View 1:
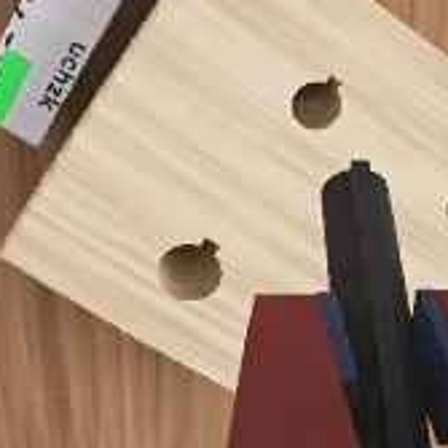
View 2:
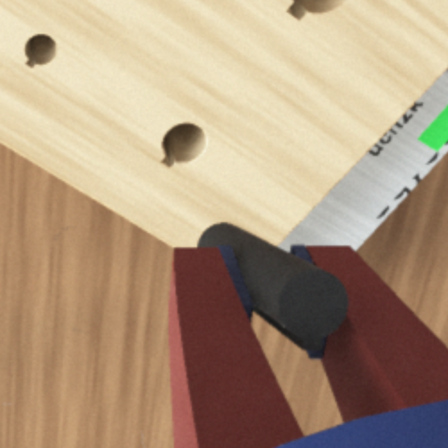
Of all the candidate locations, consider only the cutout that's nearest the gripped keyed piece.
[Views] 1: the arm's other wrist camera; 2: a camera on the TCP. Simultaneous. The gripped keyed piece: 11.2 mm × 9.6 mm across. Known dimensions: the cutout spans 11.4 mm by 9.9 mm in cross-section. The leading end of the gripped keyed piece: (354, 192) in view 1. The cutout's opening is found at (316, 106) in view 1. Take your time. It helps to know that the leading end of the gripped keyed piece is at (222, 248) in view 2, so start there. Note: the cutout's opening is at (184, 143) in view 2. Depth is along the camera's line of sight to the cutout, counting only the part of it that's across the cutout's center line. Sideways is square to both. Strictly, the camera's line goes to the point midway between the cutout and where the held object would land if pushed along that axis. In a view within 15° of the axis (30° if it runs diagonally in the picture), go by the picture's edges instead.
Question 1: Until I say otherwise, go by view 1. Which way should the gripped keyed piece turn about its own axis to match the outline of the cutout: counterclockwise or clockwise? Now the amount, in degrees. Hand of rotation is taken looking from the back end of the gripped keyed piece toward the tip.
Clockwise, 35°
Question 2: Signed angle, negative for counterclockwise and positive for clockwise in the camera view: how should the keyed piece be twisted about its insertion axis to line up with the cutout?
35°
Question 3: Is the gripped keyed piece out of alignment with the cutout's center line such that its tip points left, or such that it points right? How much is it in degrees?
Right, 11°
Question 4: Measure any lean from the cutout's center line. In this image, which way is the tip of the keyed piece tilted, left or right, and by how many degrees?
Right, 11 degrees
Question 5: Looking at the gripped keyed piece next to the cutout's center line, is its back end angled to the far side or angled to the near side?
Far side
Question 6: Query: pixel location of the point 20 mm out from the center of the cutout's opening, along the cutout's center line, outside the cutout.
(330, 138)
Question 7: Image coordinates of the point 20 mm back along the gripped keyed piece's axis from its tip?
(370, 310)
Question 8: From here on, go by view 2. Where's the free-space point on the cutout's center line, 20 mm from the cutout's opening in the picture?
(200, 186)
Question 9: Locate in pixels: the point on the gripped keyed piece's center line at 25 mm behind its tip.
(260, 271)
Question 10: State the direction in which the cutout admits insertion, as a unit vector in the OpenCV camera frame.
[-0.03, -0.53, 0.85]
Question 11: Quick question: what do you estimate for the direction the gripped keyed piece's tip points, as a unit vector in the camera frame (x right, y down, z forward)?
[-0.05, -0.14, 0.99]
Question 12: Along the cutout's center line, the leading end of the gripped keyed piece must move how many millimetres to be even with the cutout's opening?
43.9 mm
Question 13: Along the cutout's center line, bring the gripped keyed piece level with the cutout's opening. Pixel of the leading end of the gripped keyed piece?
(184, 143)
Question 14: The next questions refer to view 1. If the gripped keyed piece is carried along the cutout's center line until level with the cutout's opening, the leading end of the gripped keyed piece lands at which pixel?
(316, 106)
